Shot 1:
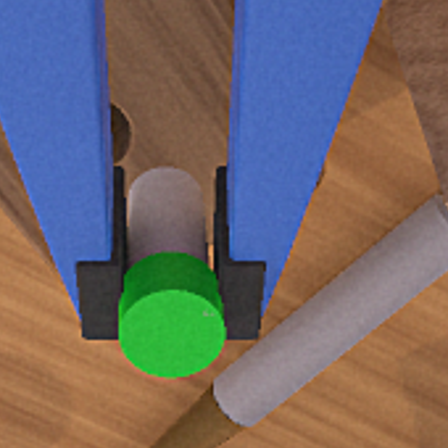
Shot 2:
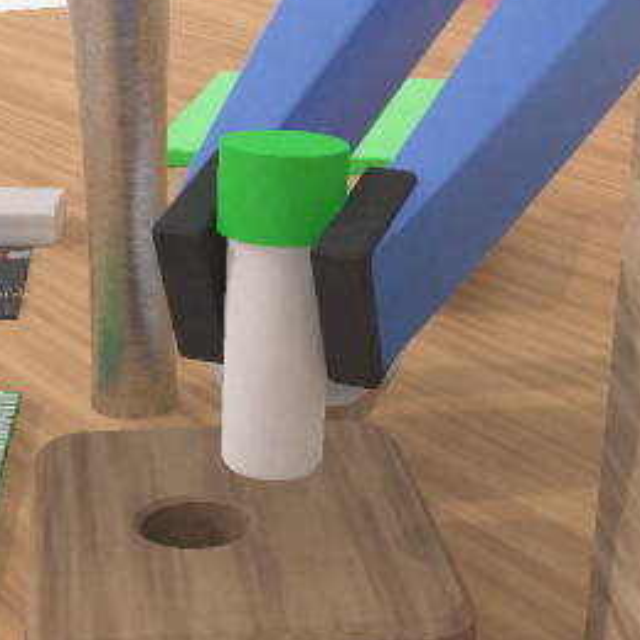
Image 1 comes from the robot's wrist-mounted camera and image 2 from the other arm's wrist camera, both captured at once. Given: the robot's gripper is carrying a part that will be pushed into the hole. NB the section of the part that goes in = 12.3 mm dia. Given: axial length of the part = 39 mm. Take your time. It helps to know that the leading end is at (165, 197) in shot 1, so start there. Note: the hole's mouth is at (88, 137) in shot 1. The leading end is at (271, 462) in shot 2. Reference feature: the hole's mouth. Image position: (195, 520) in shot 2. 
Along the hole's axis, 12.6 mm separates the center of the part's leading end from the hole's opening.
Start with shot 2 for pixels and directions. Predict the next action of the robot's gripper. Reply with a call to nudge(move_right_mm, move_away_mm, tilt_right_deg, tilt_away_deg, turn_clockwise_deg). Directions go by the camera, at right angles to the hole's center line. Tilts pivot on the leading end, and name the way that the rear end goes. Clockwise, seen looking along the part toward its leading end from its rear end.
nudge(-9.7, 9.8, -2, -1, 0)
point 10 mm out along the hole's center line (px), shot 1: (85, 166)
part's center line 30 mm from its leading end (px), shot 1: (170, 298)
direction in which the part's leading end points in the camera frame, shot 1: [-0.03, -0.53, 0.85]
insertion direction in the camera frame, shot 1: [0.00, -0.56, 0.83]
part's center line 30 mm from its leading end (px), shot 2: (281, 221)
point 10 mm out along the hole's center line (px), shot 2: (193, 450)
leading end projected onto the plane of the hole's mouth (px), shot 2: (271, 553)
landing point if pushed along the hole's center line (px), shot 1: (165, 159)
